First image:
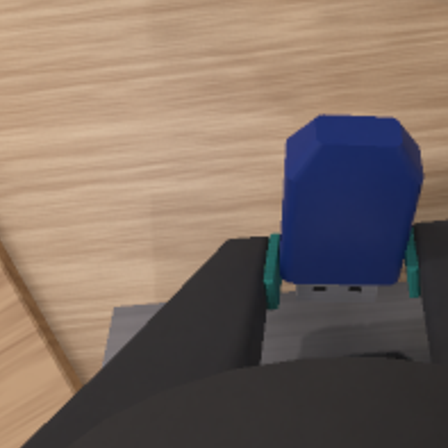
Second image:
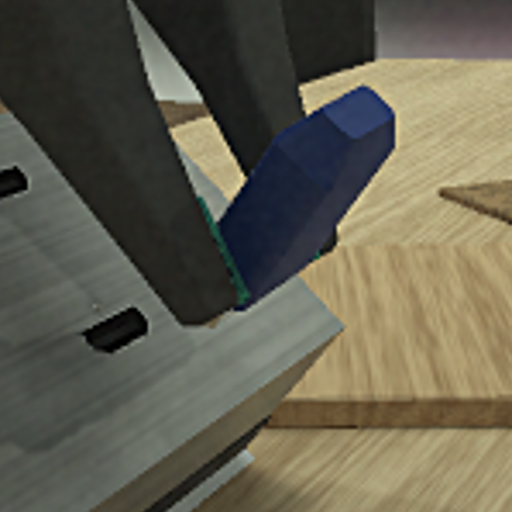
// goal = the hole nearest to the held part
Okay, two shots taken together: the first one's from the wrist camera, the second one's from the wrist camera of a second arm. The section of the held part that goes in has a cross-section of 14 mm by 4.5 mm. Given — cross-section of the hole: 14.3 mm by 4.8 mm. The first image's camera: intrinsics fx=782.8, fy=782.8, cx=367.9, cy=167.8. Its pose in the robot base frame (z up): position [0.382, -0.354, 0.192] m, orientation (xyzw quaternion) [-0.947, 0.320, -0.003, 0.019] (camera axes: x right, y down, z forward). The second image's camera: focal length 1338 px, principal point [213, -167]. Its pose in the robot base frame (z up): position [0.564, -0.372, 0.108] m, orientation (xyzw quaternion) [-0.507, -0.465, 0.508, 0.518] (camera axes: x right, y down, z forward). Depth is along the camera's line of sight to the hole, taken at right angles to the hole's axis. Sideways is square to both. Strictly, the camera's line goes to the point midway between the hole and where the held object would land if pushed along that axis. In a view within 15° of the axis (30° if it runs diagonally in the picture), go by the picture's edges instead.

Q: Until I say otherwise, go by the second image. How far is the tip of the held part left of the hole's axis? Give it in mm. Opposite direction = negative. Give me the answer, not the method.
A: -9
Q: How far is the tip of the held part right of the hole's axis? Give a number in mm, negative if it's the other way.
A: 9
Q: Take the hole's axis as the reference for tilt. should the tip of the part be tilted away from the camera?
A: no
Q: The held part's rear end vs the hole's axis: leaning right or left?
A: left
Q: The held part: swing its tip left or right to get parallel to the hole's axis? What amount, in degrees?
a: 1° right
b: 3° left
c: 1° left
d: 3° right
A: b
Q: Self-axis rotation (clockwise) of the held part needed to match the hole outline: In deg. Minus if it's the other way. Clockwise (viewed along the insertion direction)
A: 0
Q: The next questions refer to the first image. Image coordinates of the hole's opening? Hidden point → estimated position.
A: [372, 366]
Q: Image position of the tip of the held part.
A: [334, 292]
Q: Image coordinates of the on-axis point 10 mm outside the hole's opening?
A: [368, 336]
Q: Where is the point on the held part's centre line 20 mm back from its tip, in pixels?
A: [345, 221]
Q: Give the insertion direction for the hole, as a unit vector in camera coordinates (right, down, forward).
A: [0.06, 0.69, 0.72]
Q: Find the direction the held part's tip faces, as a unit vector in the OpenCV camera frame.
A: [-0.11, 0.69, 0.72]
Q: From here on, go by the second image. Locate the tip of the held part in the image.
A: [221, 304]
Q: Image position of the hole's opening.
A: [118, 331]
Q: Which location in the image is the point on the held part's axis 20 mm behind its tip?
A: [287, 212]
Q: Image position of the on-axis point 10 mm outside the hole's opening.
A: [155, 284]
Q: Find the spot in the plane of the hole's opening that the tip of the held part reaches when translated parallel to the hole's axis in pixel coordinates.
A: [174, 362]
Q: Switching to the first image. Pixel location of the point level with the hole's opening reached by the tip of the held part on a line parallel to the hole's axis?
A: [341, 330]
